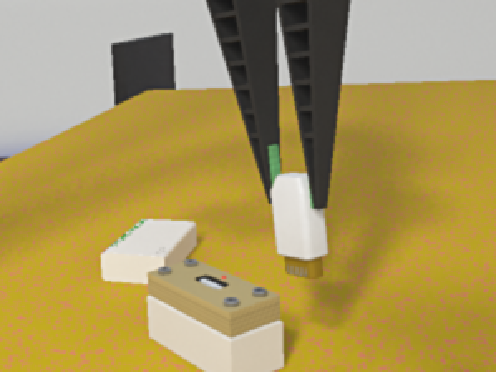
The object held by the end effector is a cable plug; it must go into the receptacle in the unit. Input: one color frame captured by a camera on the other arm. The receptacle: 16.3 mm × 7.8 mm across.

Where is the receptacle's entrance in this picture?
[211, 281]
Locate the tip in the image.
[304, 274]
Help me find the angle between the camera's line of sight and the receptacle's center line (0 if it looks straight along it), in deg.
68°
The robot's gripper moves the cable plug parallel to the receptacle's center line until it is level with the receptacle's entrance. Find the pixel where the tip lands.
[304, 289]
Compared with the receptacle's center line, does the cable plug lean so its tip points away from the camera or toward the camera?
Toward
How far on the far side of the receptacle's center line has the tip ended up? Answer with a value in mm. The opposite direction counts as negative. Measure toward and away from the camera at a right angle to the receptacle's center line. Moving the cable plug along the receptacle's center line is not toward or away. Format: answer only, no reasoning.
-8.6
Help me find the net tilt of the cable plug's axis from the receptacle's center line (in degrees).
7°
